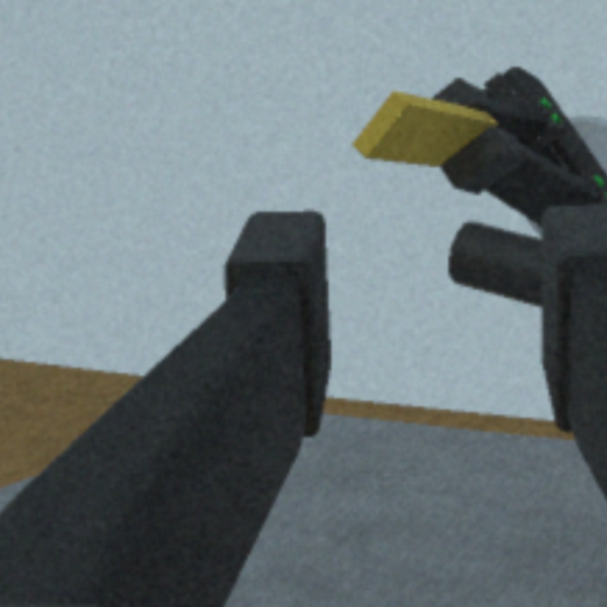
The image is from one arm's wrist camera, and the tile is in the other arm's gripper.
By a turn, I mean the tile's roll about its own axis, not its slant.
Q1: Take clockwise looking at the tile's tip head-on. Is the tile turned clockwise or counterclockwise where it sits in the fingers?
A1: counterclockwise
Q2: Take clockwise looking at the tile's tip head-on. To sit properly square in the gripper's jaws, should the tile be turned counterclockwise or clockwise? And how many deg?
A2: clockwise, 13°
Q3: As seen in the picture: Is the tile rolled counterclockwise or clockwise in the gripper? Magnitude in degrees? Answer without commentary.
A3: counterclockwise, 13°
